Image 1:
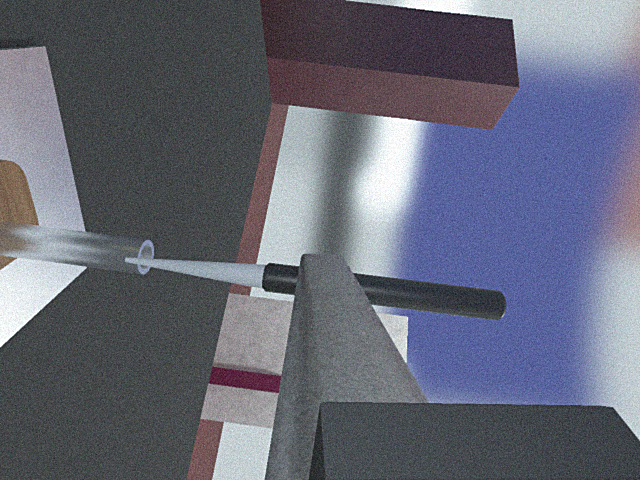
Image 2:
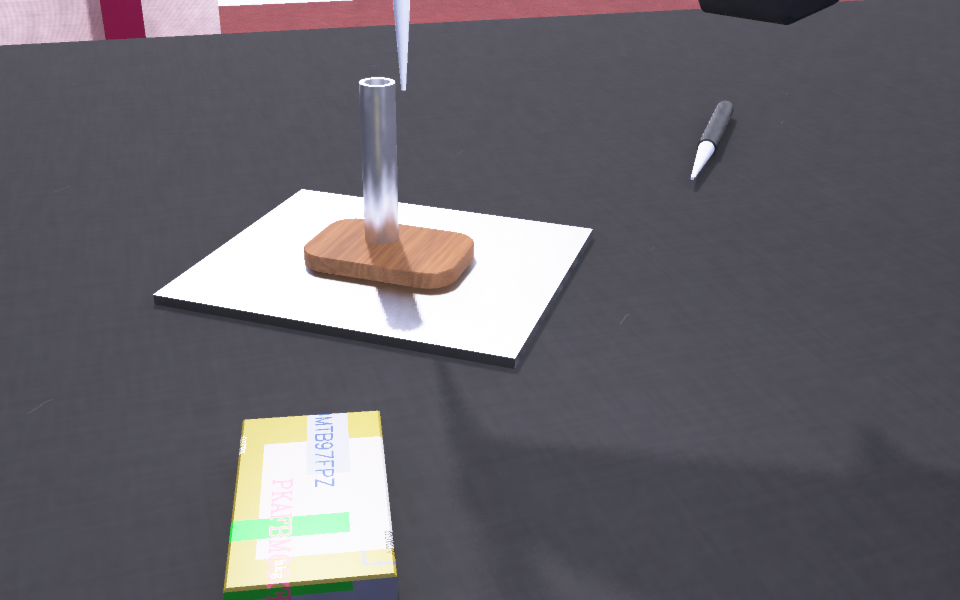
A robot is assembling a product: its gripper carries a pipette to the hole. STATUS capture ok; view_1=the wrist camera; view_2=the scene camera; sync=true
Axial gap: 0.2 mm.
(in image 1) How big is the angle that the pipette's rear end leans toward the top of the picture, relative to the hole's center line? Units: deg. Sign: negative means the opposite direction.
0
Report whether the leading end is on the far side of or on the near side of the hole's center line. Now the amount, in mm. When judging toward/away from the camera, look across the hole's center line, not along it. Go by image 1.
near side, 14.5 mm
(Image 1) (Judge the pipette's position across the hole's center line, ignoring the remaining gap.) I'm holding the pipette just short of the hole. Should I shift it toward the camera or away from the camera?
I should shift it away from the camera.
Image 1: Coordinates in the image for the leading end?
[126, 259]
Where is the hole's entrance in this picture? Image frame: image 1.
[146, 257]
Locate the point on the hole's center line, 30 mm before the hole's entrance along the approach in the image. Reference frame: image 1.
[226, 267]
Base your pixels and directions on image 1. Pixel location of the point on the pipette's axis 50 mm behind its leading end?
[276, 278]
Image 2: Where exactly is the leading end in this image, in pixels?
[403, 89]
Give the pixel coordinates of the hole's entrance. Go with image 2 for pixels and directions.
[377, 82]
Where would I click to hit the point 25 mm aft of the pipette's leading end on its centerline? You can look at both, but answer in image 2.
[401, 15]
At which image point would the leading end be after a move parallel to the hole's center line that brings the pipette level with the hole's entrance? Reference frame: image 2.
[403, 90]
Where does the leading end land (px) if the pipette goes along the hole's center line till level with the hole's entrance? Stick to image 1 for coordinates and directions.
[125, 259]
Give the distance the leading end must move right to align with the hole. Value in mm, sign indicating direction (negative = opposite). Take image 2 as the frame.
-9.1
